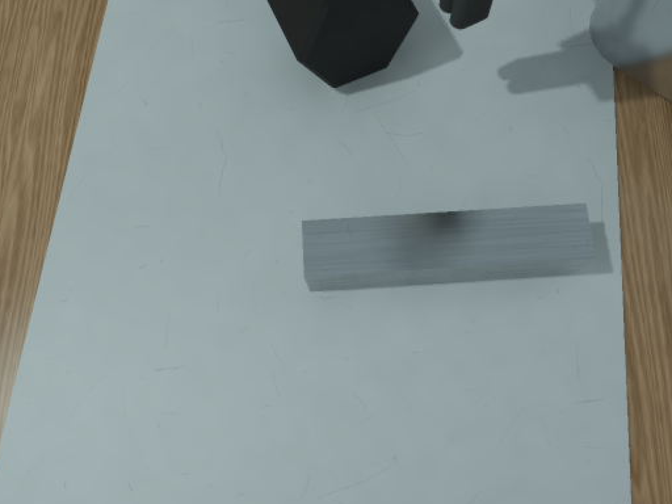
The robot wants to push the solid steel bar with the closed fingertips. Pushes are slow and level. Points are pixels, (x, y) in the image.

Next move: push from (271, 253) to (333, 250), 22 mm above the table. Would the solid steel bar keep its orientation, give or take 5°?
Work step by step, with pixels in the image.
In the image, it goes mostly right.
The center of mass is at (443, 248). Projected to the push's height, it's at (446, 243).
The push's line passes through the center of mass.
Pushing right, through the center of mass, slides it with almost no turn.
Answer: Yes.
